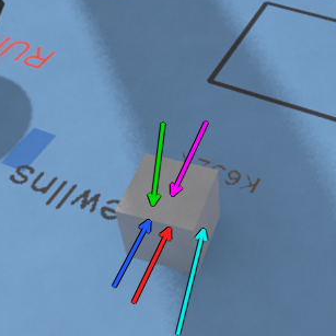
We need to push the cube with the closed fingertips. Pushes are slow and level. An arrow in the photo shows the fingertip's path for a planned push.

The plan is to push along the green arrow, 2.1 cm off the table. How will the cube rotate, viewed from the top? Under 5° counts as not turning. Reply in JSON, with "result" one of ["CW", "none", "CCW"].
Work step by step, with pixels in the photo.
The push goes from (163, 123) to (152, 203).
In the photo, it goes mostly down.
The center of mass is at (171, 214). Projected to the push's height, it's at (170, 208).
The push's line passes left of the center of mass.
Pushing down, left of the center of mass, turns it counterclockwise.
Answer: {"result": "CCW"}
